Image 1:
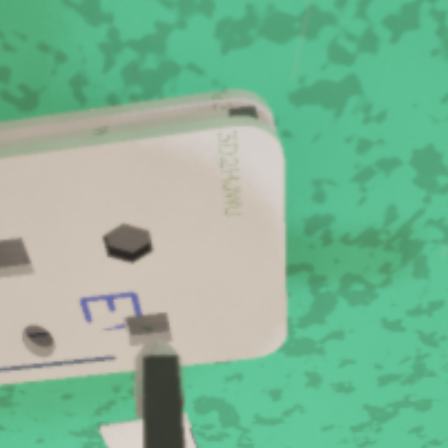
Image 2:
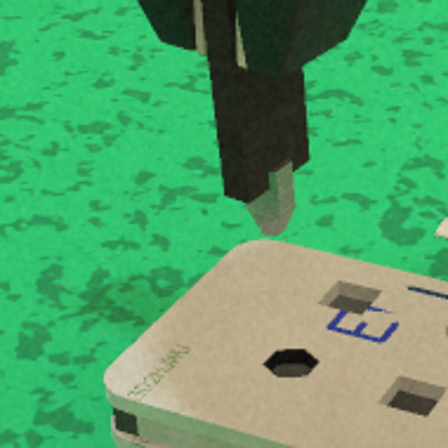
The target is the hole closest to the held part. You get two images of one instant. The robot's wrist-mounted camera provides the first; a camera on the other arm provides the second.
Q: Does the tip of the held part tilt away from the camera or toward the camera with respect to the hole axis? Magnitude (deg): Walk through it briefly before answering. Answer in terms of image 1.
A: Tip at (156, 347)
10 mm back along its center line: (159, 392)
If it were straight, that would be at (157, 394)
The difference has a component of 1.4 px toward the camera
At about 3.74 px/mm, that's 1.4 / 3.74 = 0.4 mm
Its back end leans asin(0.4 / 10) = 2° that way, so its tip points away from the camera
Answer: 2 degrees away
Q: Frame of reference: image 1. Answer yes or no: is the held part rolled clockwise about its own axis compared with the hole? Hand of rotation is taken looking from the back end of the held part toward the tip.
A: yes
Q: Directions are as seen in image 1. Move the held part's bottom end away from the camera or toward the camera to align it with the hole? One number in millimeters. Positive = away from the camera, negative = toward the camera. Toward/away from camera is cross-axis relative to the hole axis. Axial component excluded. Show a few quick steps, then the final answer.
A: Image 1: tip at (156, 347), hole at (128, 243)
Image 2: tip at (272, 229), hole at (291, 363)
Let g be the gap along the axis, d the offset away from image 1's camera, and s the offset to the right in image 1
s ≈ 5.2 mm
In image 1 it looks 17.7 mm out along the axis: 0.65 g + 0.76 d - 0.02 s = 17.7
In image 2 it looks -2.3 mm across the axis (right is positive): 0.61 d - 0.79 s = -2.3
Solving: g = 23.9 mm, d = 3.0 mm
Answer: -3.0
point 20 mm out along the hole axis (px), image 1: (126, 318)
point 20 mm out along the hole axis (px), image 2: (287, 266)
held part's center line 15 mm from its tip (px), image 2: (264, 148)
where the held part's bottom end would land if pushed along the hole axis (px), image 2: (278, 346)
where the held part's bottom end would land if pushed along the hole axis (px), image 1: (154, 255)
